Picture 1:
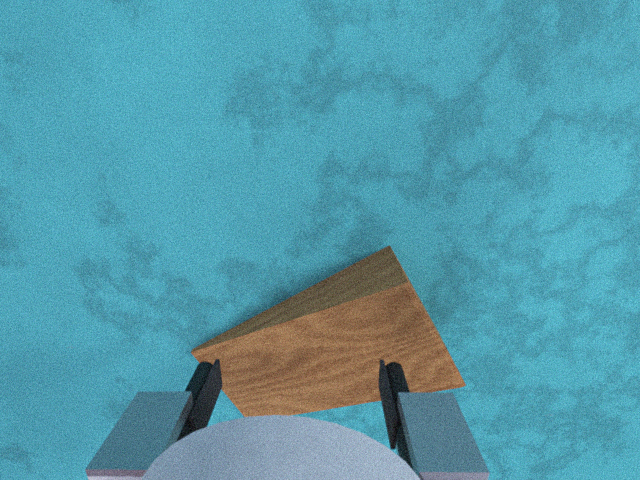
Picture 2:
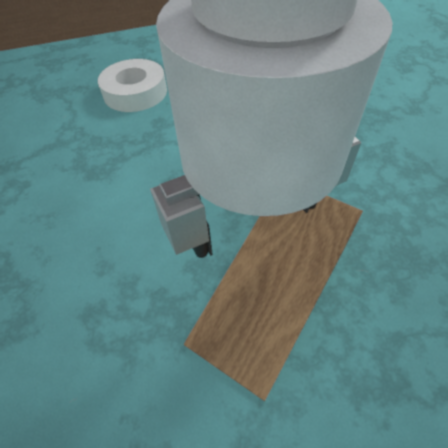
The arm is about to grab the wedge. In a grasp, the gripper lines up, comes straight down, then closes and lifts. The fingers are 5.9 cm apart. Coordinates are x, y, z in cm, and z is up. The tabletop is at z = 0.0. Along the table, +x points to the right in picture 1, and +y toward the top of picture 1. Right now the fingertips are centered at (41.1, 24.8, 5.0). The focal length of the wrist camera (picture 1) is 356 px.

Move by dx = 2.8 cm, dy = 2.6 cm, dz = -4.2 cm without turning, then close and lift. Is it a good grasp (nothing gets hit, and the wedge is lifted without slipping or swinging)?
No
